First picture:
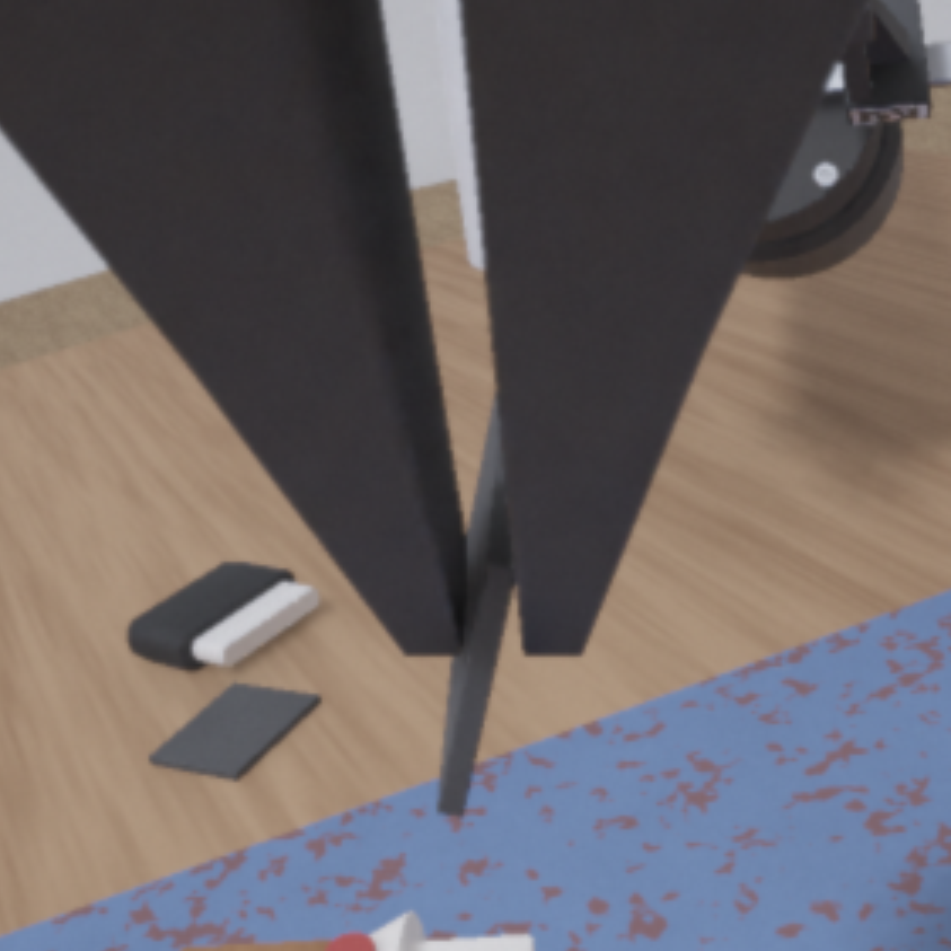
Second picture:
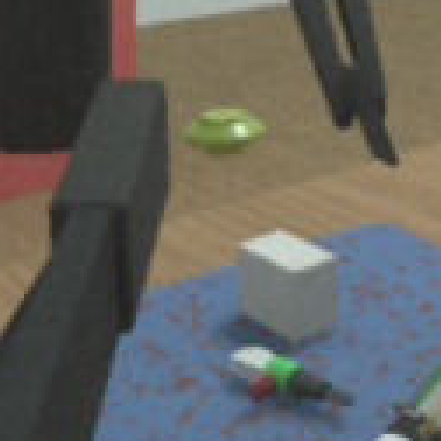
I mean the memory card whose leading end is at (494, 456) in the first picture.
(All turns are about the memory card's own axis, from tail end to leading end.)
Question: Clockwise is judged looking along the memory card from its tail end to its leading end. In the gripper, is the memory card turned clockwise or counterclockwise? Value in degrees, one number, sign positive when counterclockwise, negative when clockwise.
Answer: -11
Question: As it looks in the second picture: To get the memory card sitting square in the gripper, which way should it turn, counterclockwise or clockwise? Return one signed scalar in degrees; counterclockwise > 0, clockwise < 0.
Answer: -11
